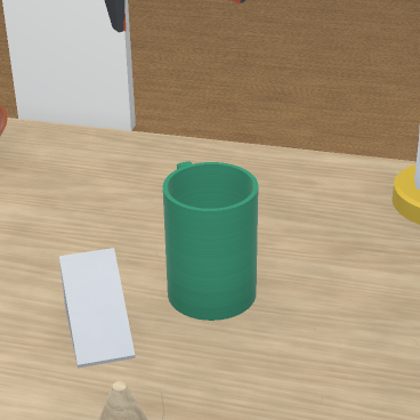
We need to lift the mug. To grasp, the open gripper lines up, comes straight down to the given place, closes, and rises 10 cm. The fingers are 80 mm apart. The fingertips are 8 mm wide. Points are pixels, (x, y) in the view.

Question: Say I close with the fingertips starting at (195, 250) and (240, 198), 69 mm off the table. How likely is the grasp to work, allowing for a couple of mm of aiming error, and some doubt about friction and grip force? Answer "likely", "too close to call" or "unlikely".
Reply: likely
